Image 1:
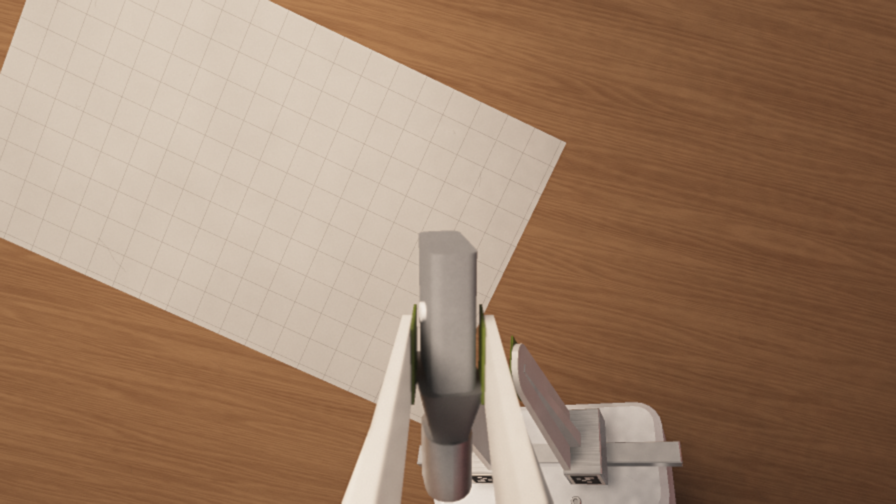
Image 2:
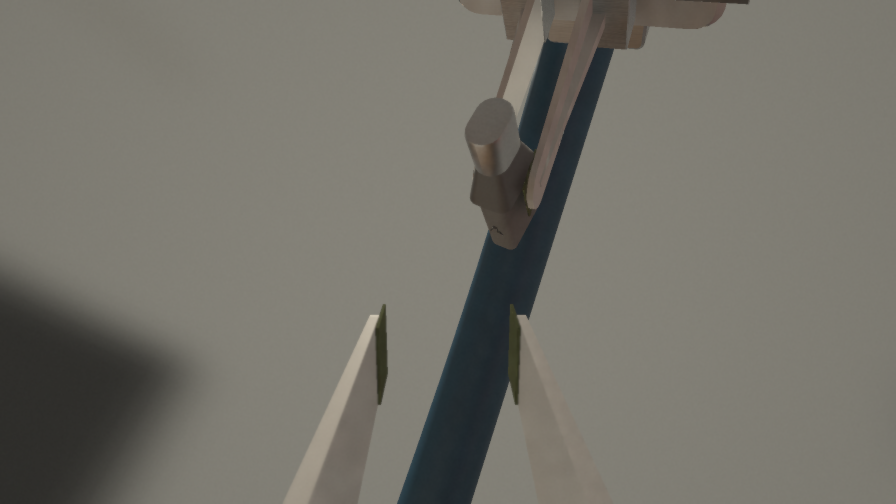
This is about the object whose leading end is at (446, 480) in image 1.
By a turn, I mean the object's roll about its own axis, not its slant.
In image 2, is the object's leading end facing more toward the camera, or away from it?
Toward
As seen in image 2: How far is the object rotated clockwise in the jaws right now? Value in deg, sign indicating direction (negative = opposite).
11
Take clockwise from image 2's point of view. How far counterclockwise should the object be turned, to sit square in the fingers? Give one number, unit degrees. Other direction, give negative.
11
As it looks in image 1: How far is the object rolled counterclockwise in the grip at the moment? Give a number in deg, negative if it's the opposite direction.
11
